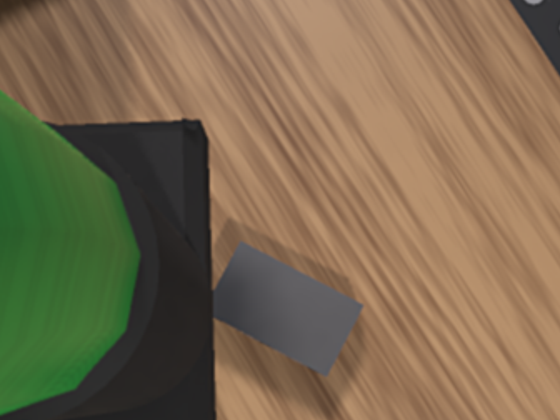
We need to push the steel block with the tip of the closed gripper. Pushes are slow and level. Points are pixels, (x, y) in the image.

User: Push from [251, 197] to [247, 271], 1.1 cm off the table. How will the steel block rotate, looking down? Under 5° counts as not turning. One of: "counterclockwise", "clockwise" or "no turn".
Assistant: counterclockwise
